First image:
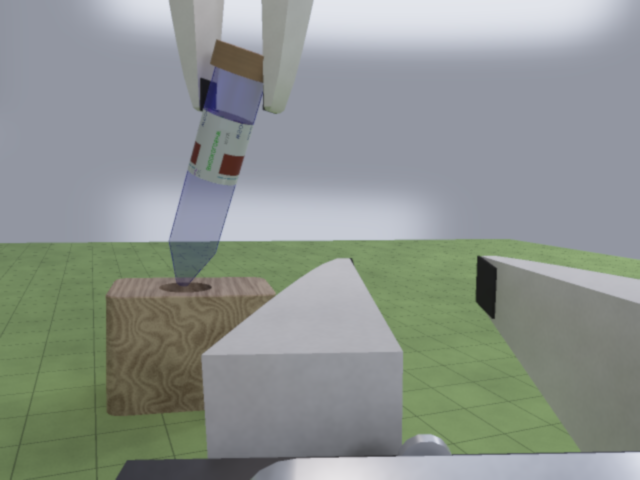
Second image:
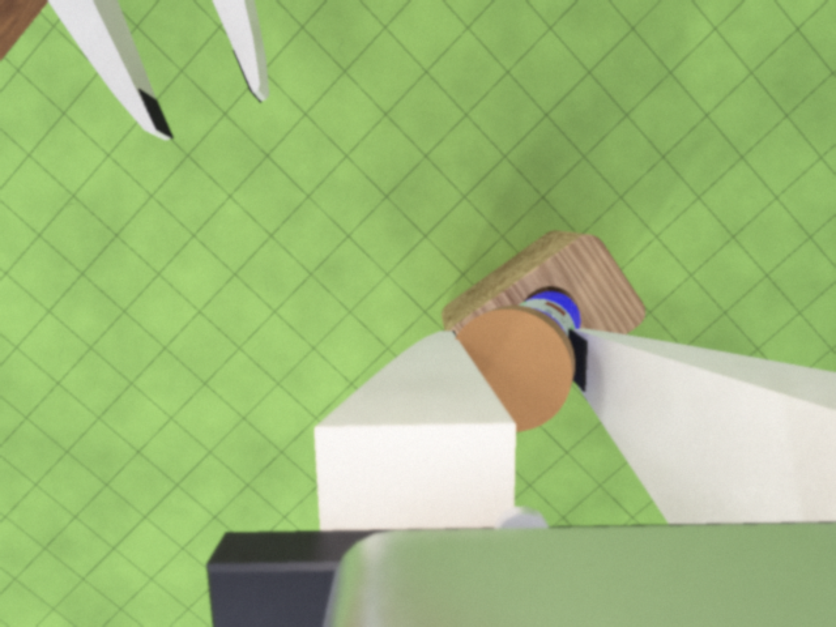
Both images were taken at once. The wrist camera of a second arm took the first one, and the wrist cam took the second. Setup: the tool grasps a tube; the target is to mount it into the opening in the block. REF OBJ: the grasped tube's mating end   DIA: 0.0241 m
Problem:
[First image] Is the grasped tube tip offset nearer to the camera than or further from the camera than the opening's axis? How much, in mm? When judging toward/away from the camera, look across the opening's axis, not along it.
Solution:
further, 1.0 mm
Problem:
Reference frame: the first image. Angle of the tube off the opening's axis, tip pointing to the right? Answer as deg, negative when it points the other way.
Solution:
-13.3
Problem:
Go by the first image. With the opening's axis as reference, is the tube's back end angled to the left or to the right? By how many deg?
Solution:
right, 13.3°
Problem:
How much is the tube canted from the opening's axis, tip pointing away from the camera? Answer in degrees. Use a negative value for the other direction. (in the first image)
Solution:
+15.2
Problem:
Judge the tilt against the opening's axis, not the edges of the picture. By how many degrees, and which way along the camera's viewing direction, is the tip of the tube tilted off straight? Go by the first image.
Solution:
15.2° away from the camera
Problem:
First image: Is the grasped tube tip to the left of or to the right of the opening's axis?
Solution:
left
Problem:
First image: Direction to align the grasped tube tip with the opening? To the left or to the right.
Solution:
right
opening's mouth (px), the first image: (185, 287)
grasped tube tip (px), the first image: (182, 283)
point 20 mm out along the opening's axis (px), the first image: (186, 248)
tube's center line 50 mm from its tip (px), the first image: (207, 194)
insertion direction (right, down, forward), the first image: [-0.04, 0.99, 0.11]
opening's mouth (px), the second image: (549, 315)
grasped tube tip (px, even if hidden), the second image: (555, 315)
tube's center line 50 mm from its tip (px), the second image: (542, 330)
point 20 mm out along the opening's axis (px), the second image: (561, 324)
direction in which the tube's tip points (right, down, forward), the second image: [0.33, -0.10, 0.94]
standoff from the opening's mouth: 1.6 mm
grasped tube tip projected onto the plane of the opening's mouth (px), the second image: (554, 314)
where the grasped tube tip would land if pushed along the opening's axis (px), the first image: (182, 286)
